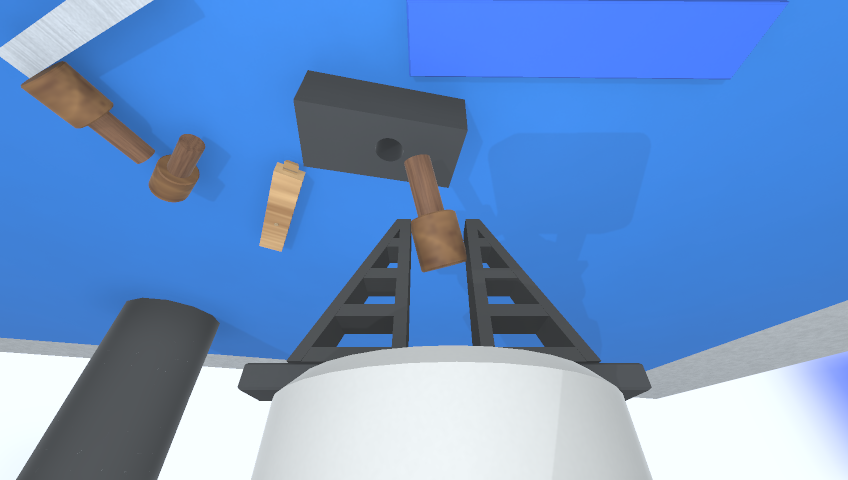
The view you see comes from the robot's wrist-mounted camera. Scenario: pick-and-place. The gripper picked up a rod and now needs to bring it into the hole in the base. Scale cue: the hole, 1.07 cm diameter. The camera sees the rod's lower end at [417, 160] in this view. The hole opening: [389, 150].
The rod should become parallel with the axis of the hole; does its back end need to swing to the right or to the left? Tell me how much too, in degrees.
19° left

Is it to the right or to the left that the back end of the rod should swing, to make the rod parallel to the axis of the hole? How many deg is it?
19° left

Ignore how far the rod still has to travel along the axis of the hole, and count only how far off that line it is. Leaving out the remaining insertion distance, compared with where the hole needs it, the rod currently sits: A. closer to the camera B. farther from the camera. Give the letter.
A

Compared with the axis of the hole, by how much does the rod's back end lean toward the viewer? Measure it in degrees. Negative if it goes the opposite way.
-28

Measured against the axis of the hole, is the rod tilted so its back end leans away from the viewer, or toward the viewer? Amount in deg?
28° away

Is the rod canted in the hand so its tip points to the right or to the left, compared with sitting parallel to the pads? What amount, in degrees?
14° left

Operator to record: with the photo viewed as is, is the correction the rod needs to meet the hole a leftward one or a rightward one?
Leftward

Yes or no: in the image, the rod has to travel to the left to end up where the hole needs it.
Yes
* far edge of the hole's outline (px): [388, 161]
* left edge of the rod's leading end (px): [404, 163]
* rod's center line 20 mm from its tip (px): [431, 215]
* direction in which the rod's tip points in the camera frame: [-0.25, -0.96, 0.11]
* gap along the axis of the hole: 1.1 cm
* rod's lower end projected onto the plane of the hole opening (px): [418, 140]
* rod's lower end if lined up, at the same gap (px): [386, 169]
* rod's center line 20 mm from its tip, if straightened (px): [414, 202]
